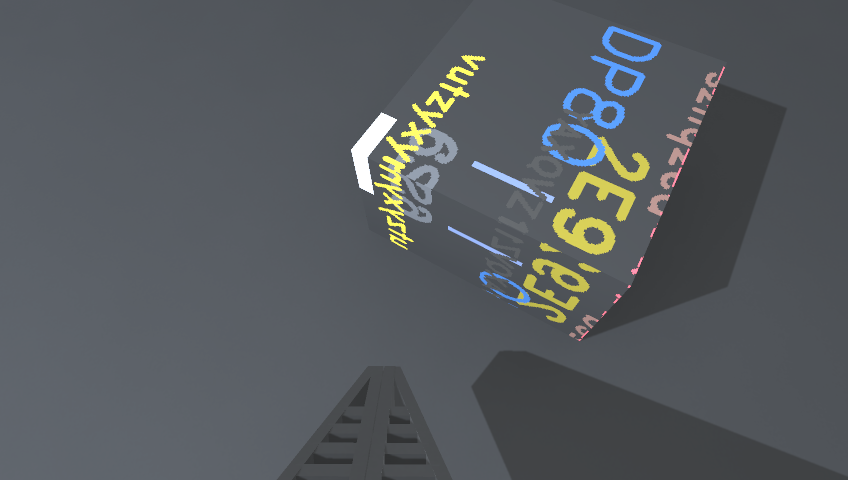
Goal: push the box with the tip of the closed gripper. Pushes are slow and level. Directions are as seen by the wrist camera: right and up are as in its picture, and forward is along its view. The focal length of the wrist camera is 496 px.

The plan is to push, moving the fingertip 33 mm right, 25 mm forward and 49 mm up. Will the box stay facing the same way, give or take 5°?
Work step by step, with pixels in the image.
The push goes from (384, 385) to (514, 176).
In the image, it goes mostly up.
The center of mass is at (533, 152). Projected to the push's height, it's at (538, 135).
The push's line passes through the center of mass.
Pushing up, through the center of mass, slides it with almost no turn.
Answer: Yes
